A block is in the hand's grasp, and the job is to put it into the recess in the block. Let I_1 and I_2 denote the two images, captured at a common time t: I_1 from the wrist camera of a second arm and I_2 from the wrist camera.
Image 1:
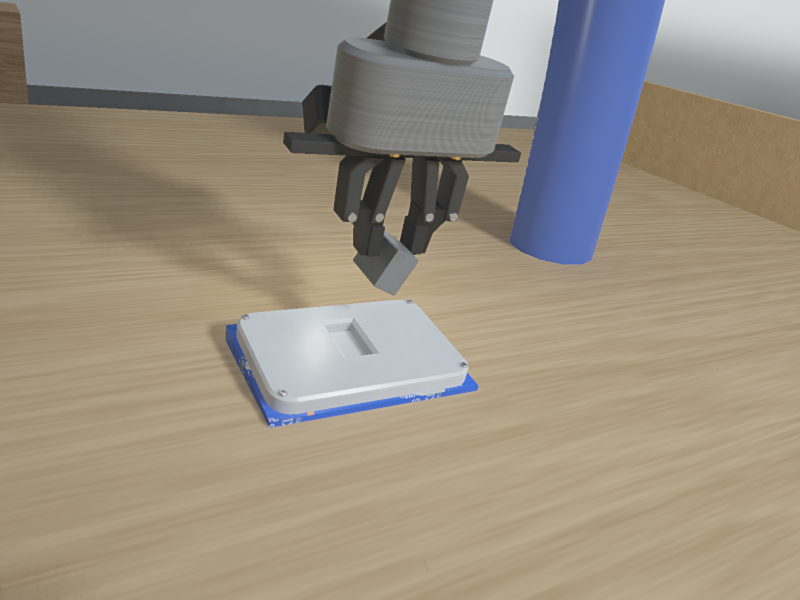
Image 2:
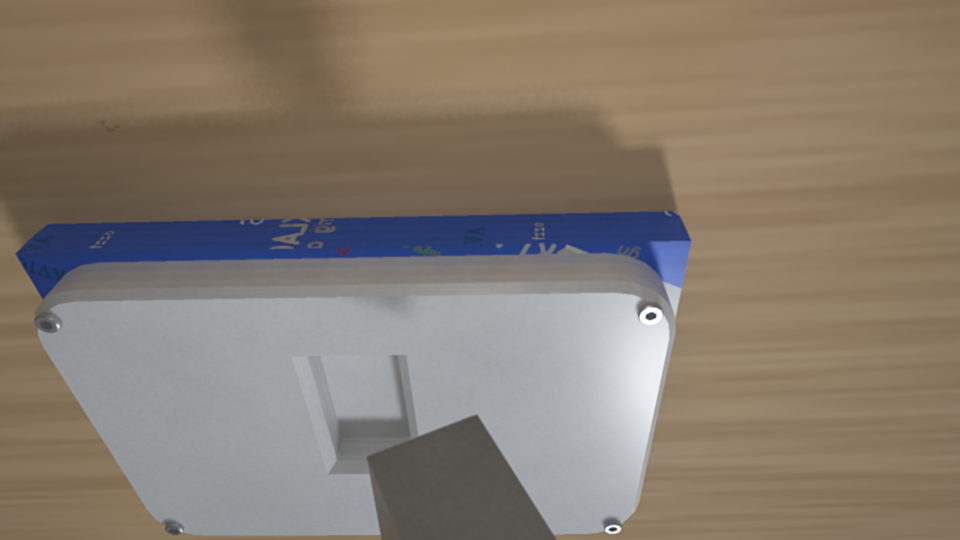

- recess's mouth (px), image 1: [349, 336]
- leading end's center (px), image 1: [372, 278]
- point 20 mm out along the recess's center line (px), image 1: [355, 305]
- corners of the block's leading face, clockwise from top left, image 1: [353, 261], [371, 270], [393, 295], [373, 286]
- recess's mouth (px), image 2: [363, 420]
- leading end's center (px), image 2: [428, 500]
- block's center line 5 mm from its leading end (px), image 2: [442, 529]
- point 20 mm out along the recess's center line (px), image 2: [344, 515]
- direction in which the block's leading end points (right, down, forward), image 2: [-0.44, -0.52, 0.73]
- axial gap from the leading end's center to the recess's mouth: 26.6 mm
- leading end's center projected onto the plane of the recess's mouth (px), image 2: [440, 365]
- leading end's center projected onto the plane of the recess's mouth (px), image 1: [364, 318]

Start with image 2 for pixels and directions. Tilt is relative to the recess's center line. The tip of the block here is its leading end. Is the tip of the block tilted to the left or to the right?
The tip is tilted to the left.

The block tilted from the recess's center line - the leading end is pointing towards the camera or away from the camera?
away

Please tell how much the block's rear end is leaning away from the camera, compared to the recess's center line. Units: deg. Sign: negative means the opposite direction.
-7

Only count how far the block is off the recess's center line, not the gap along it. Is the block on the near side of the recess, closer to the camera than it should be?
Yes

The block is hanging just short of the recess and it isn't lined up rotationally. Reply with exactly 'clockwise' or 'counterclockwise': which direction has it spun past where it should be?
clockwise

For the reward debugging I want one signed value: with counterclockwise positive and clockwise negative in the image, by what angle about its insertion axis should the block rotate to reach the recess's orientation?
2°
